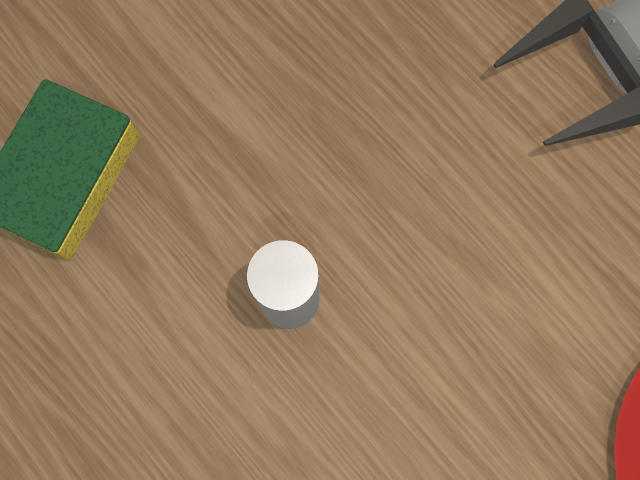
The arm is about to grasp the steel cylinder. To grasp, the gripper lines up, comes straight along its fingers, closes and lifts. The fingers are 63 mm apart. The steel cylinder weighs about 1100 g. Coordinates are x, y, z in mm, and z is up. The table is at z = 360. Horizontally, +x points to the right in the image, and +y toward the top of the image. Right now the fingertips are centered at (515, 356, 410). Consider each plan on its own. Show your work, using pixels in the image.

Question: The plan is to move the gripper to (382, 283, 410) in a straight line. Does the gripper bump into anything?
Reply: Path of the gripper's tip: (519, 104) to (327, 205)
Height above the table: 50 mm to 50 mm
Nothing is in the way.
Answer: No.

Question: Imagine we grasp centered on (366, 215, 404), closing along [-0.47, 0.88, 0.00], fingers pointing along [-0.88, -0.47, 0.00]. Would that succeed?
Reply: Open fingertips: (282, 265) and (327, 348)
Their height above the table: 44 mm
Way in: a finger hits the steel cylinder at (294, 259).
Answer: No

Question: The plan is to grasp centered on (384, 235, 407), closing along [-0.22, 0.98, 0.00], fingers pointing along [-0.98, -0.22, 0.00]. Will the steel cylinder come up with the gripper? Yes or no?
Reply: Open fingertips: (321, 232) and (342, 323)
Their height above the table: 47 mm
Way in: clear.
Between the pads: nothing. They close 10 mm short of it.
Answer: No
